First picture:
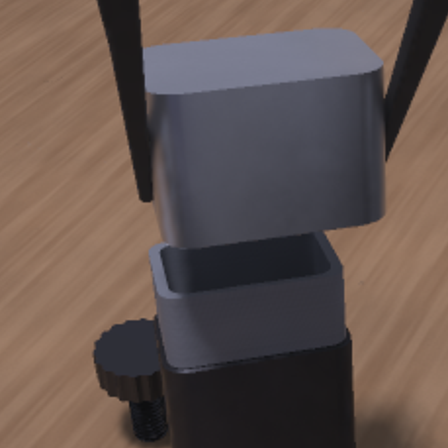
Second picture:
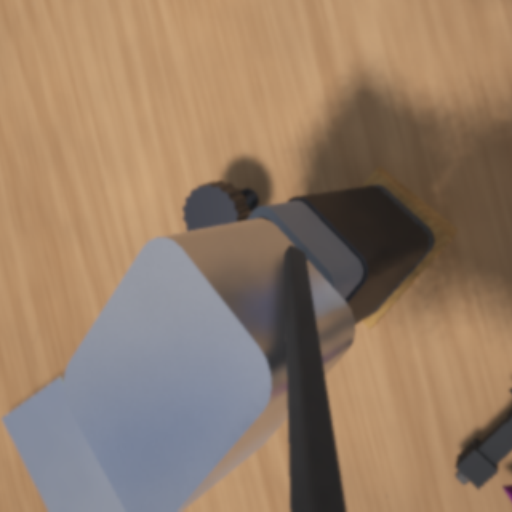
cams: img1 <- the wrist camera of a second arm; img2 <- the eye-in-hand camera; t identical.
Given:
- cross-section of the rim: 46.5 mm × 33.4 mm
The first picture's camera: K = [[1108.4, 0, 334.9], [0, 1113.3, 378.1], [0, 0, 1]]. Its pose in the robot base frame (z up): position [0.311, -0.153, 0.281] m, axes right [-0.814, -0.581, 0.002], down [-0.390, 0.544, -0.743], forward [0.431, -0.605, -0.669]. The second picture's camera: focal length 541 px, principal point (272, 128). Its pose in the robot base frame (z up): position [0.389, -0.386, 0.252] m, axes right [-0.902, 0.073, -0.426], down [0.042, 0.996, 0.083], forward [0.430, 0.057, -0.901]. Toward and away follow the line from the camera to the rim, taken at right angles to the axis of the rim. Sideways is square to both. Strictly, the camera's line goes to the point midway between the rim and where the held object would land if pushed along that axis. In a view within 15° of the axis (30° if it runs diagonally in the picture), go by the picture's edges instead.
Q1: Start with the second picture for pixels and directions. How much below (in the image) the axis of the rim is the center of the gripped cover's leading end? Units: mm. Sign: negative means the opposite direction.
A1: +8.9
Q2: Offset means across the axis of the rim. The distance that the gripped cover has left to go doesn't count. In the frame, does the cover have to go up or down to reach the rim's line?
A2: It has to go up in the frame.
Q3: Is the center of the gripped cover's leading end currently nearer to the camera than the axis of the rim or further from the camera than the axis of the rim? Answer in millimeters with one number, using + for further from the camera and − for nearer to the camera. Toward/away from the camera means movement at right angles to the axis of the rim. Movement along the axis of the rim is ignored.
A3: -9.2
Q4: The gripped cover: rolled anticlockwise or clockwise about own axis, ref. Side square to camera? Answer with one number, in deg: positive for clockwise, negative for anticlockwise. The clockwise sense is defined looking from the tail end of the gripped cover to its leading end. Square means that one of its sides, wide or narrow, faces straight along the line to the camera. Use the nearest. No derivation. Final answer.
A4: -20
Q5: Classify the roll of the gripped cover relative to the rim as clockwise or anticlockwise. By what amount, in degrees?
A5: 0 degrees
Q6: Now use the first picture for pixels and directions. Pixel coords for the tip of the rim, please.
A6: (243, 258)
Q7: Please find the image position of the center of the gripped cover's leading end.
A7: (266, 204)
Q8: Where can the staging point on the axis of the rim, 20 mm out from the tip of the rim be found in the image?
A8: (236, 185)
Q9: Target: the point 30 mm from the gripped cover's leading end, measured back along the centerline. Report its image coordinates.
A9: (256, 79)
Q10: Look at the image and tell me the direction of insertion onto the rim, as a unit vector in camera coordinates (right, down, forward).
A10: [0.04, 0.85, 0.53]
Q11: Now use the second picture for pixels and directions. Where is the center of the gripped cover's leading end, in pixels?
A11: (252, 333)
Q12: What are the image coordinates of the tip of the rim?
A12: (256, 295)
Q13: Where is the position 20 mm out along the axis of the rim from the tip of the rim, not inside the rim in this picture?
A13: (212, 312)
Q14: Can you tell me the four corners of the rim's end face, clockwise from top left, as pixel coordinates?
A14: (261, 198), (340, 283), (250, 391), (186, 304)
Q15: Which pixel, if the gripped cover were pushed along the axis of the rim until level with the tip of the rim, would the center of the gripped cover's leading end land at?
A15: (291, 314)
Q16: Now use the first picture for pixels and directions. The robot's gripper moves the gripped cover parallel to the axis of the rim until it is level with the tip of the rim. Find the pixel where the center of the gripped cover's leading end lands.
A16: (271, 275)
